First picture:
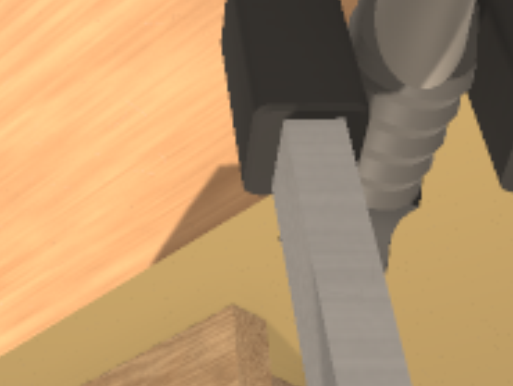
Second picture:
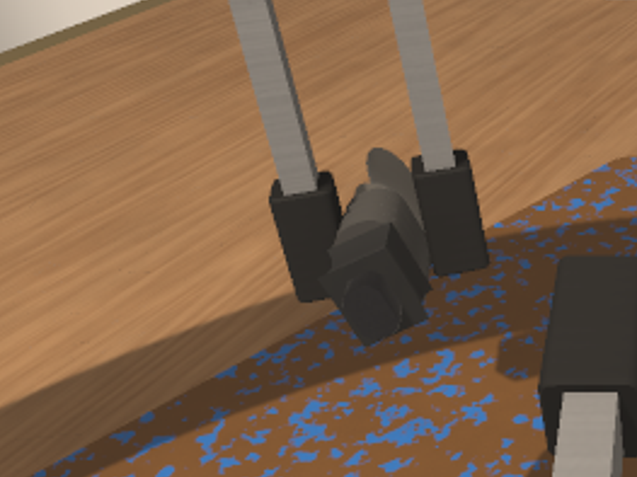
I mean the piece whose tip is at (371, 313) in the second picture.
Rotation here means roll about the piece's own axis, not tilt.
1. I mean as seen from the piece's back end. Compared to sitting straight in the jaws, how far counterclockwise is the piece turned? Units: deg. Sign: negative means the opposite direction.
-17.5

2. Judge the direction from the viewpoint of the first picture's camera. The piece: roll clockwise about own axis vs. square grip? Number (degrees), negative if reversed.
17.5

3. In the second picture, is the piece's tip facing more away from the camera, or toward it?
Toward

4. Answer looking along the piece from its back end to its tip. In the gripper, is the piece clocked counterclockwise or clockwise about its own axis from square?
Clockwise
